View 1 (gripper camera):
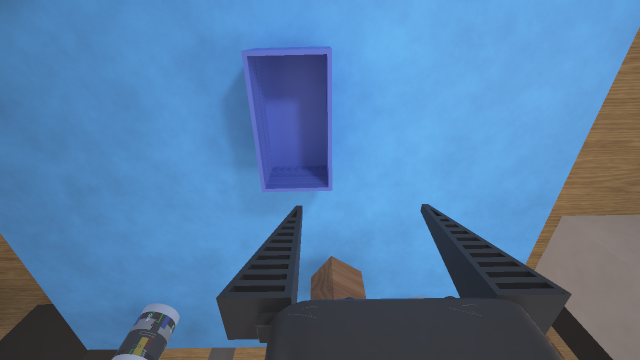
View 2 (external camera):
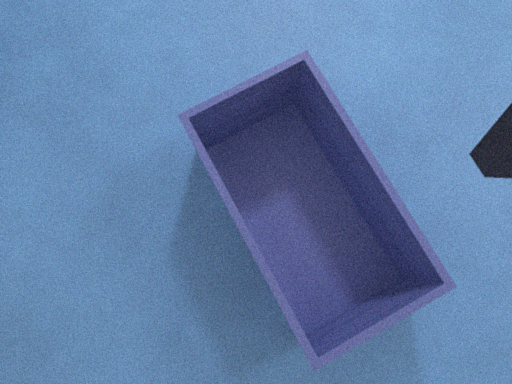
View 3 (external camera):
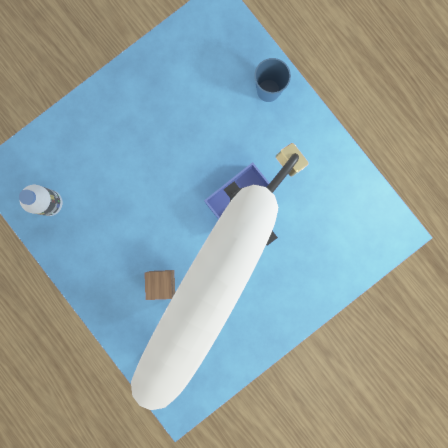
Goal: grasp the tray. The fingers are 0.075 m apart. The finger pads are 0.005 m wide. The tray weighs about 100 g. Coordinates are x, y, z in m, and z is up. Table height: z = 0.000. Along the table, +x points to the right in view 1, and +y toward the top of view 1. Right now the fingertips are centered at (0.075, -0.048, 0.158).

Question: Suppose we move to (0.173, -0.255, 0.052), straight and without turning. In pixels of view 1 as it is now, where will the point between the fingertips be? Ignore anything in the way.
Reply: (411, 290)

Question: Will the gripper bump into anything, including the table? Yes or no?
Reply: No

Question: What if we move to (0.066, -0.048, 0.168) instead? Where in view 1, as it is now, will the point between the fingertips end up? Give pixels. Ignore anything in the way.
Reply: (348, 217)

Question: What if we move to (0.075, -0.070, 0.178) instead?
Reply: (364, 257)

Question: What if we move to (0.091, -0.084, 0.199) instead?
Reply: (395, 303)

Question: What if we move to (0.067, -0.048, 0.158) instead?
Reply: (349, 208)
